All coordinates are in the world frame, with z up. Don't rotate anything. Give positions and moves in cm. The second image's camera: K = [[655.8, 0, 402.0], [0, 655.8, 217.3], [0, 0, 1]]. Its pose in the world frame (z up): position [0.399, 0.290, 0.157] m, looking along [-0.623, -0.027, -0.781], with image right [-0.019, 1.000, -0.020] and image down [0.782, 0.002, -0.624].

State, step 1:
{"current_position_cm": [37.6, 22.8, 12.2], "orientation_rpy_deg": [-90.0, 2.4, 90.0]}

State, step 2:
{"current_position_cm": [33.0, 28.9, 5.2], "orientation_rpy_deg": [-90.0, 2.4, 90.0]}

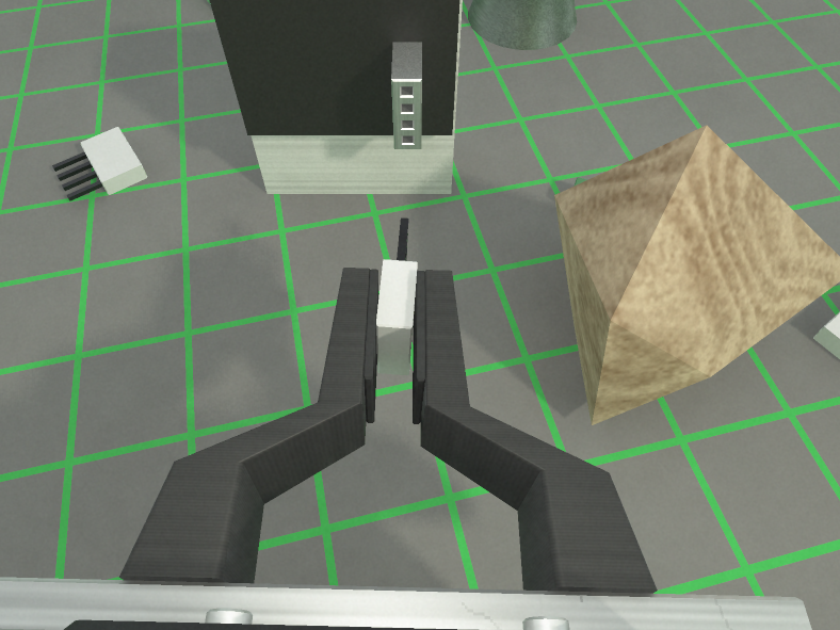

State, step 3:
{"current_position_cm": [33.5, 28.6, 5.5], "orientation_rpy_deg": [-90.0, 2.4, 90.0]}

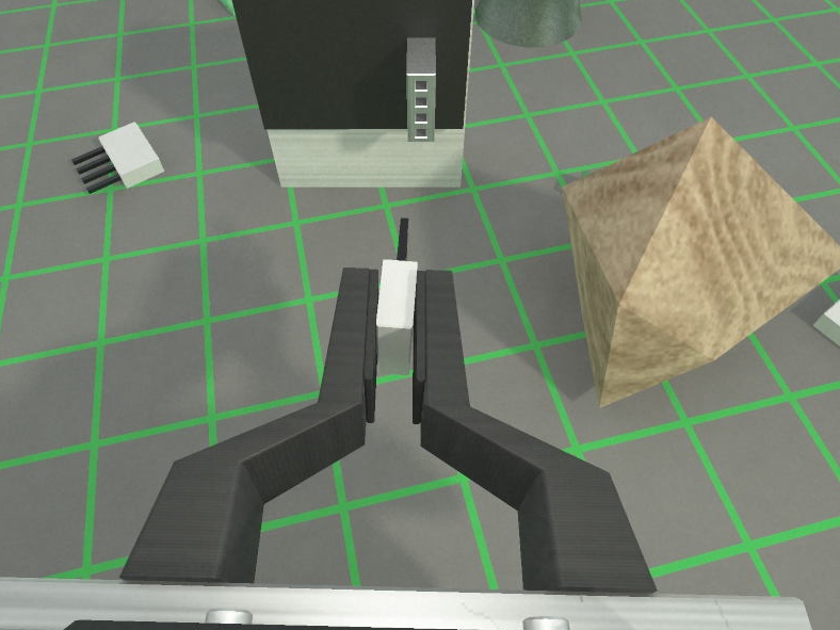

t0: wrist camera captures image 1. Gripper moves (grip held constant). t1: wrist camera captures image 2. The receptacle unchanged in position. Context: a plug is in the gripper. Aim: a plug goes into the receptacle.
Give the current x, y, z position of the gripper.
[33.5, 28.6, 5.5]
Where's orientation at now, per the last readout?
[-90.0, 2.4, 90.0]
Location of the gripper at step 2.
[33.0, 28.9, 5.2]
